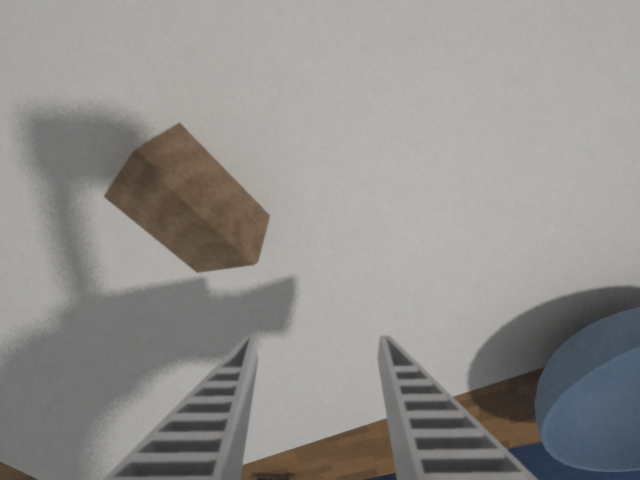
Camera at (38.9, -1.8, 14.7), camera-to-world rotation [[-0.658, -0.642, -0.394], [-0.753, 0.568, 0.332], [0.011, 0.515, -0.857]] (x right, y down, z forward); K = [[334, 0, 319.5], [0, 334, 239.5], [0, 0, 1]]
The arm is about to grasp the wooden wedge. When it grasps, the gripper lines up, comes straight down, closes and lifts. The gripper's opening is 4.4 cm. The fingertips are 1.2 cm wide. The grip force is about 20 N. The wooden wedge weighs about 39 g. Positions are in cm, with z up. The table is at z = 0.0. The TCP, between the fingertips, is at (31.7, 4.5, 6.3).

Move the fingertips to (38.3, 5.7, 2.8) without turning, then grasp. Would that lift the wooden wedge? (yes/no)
no

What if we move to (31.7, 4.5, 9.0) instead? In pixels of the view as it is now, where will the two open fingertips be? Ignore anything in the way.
(242, 421) and (393, 419)

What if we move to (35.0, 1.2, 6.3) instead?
(253, 236) and (405, 235)
